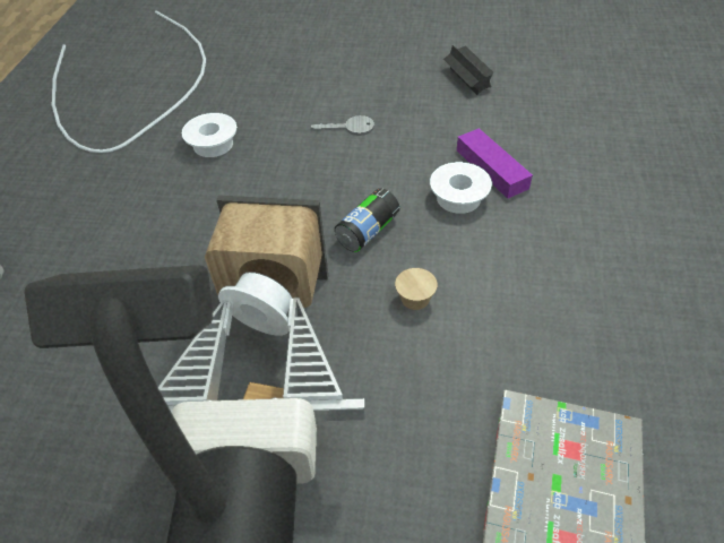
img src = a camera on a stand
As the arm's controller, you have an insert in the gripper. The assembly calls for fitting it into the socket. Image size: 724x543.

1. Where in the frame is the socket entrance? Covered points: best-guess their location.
(268, 279)
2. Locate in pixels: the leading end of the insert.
(266, 290)
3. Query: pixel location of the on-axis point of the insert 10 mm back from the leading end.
(259, 303)
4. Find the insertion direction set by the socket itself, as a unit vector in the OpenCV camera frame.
[0.11, -0.76, 0.64]
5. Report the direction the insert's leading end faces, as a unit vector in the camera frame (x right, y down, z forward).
[0.38, -0.78, 0.50]
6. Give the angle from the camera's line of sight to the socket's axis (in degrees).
53
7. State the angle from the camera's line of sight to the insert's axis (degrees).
66
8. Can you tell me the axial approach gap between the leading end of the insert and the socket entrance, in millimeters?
7.6
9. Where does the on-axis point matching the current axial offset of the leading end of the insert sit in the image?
(266, 288)
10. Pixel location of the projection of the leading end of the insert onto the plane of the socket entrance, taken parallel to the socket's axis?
(269, 281)
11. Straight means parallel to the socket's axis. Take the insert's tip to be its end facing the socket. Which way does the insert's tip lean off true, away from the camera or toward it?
Toward
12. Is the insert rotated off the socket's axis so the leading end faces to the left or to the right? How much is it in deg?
13° right
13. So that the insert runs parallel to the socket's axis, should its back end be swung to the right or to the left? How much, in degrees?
13° right
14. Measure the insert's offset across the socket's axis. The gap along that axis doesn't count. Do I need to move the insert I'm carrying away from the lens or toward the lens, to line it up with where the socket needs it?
I need to move it toward the lens.
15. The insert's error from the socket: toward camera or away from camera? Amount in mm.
Away from camera, 2.0 mm.
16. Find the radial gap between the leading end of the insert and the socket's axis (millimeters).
2.2
